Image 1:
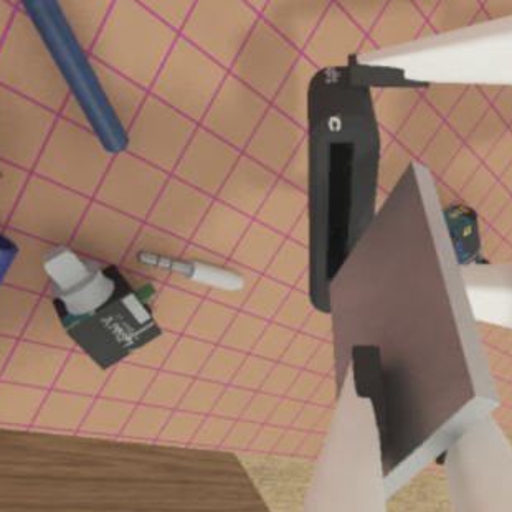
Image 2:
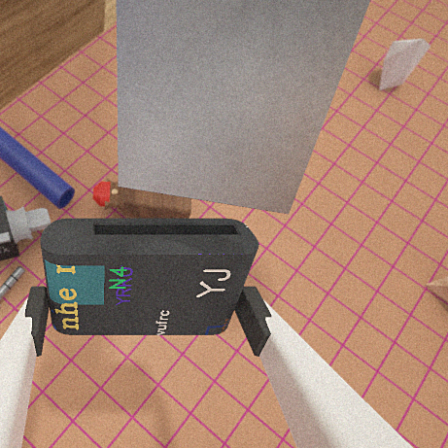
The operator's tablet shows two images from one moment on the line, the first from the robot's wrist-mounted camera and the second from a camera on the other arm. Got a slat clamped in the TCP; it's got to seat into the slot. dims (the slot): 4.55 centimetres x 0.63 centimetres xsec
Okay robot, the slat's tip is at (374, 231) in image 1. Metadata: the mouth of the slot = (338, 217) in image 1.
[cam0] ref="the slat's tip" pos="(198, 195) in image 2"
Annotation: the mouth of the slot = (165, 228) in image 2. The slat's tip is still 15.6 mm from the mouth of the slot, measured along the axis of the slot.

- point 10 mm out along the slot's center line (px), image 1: (340, 236)
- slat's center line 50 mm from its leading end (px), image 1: (397, 371)
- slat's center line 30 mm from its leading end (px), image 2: (220, 59)
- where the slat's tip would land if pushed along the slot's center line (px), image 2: (187, 244)
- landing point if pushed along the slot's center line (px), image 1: (369, 202)
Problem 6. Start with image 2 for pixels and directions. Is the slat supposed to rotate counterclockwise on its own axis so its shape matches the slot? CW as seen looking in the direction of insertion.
yes
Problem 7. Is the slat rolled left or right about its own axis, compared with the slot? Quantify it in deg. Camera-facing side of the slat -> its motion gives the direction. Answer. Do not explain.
left, 26°
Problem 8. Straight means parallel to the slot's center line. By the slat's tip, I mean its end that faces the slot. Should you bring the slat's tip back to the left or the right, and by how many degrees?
The left, 3°
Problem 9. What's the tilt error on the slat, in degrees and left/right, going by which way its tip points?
3° right
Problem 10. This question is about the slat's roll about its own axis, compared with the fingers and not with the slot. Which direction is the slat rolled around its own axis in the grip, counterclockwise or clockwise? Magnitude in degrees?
clockwise, 26°
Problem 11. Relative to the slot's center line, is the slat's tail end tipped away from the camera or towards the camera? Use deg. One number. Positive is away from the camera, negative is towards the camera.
-1
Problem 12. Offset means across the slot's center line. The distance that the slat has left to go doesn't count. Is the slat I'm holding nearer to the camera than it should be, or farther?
It's nearer than it should be.
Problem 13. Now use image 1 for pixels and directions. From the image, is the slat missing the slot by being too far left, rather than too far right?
No
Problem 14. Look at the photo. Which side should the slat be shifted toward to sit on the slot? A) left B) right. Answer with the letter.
A
